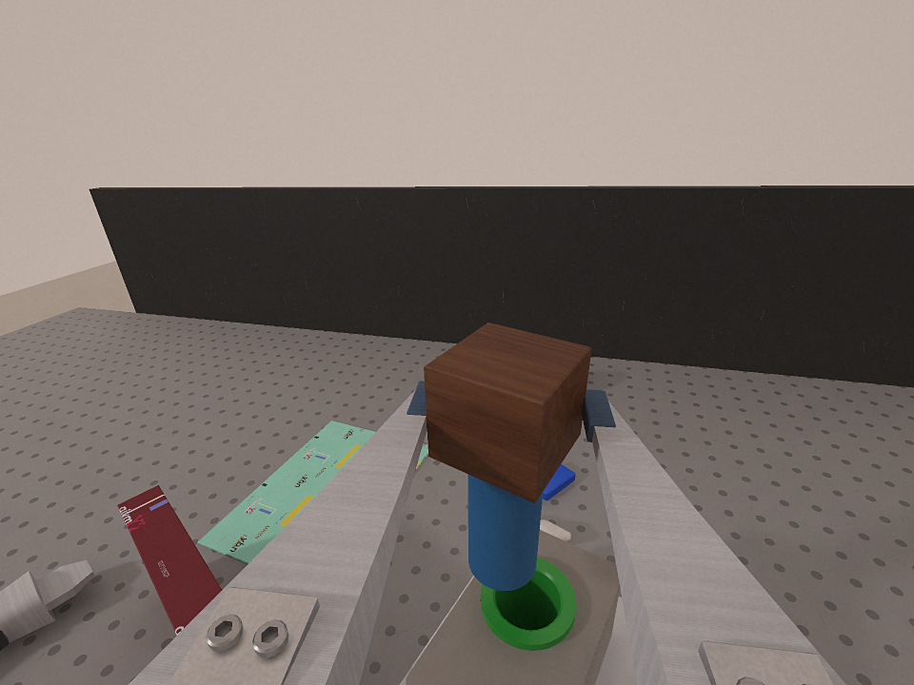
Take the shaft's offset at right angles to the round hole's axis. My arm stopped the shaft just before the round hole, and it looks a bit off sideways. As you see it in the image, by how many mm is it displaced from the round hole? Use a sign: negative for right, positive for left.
+10.6 mm
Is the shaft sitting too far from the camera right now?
No
